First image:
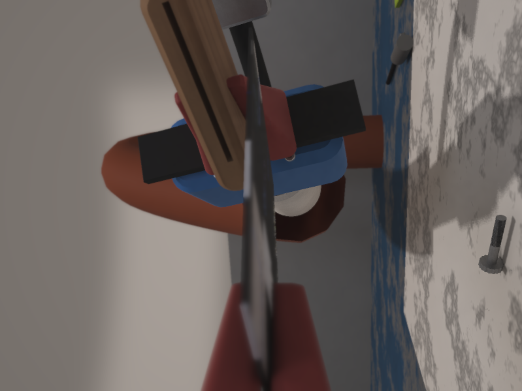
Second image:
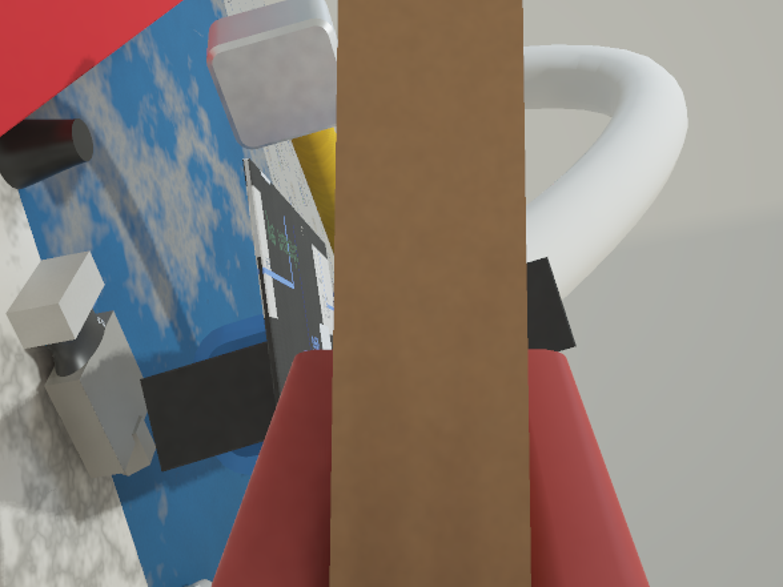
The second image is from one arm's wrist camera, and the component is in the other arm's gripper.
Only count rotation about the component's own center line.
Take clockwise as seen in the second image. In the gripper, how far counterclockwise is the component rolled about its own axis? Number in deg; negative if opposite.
-7.0

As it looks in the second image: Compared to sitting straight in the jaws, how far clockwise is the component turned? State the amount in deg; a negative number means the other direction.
7.0
